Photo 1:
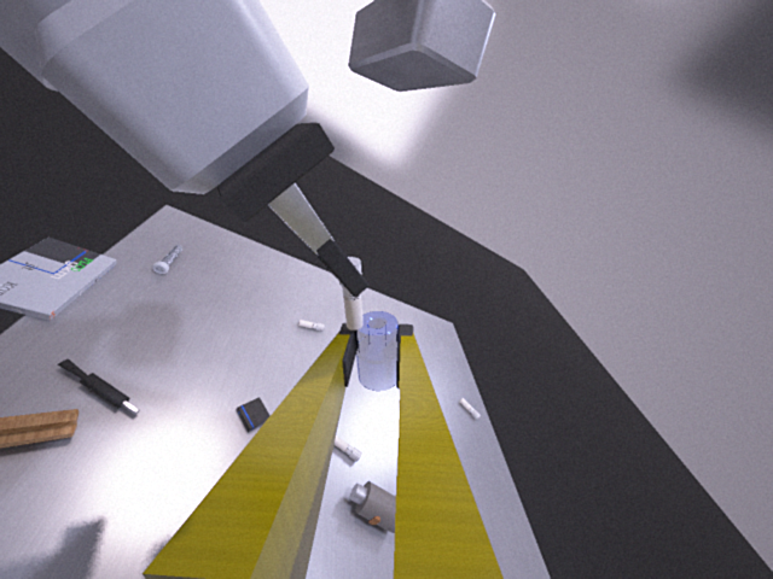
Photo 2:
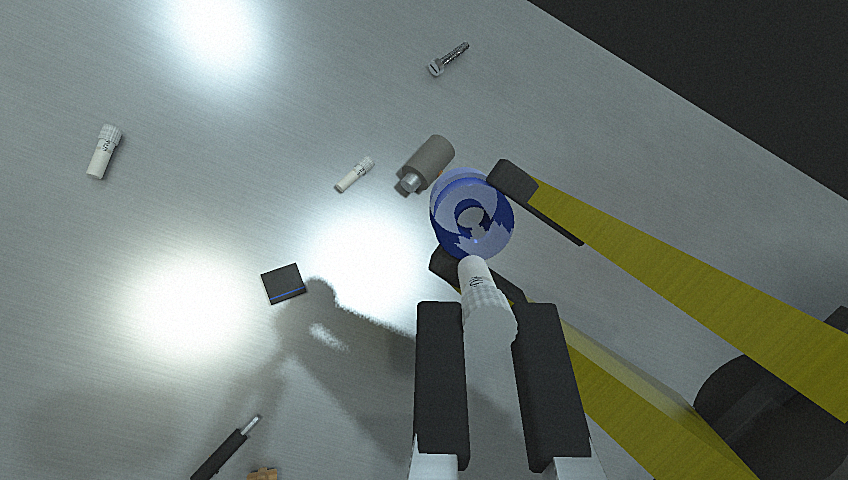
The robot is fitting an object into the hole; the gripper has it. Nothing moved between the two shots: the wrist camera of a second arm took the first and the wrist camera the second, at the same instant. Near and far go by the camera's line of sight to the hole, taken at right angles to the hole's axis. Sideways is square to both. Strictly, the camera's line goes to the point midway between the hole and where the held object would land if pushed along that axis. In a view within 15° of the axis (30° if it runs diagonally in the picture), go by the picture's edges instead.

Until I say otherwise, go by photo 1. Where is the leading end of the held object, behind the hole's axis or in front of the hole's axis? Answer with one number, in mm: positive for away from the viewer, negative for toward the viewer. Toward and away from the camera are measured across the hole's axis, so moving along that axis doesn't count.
-5
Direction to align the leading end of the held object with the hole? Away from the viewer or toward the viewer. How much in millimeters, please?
Away, 5 mm
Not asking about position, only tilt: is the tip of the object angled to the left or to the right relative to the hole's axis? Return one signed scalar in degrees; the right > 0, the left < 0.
0
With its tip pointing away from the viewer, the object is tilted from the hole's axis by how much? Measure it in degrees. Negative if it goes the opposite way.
0
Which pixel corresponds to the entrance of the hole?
(376, 322)
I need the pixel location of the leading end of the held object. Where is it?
(355, 325)
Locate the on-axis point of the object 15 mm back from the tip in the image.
(352, 302)
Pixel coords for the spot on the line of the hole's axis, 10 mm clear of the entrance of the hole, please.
(375, 307)
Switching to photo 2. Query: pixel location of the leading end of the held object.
(472, 268)
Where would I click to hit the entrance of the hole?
(474, 224)
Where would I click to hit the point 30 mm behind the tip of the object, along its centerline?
(485, 312)
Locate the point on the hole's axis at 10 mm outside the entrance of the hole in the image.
(477, 232)
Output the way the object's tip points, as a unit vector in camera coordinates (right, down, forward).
[0.03, -0.28, 0.96]
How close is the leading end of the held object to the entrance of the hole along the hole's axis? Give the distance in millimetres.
3 mm
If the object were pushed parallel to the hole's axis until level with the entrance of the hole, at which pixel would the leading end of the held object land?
(471, 265)
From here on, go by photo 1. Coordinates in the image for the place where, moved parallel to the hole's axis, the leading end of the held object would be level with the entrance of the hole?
(355, 329)
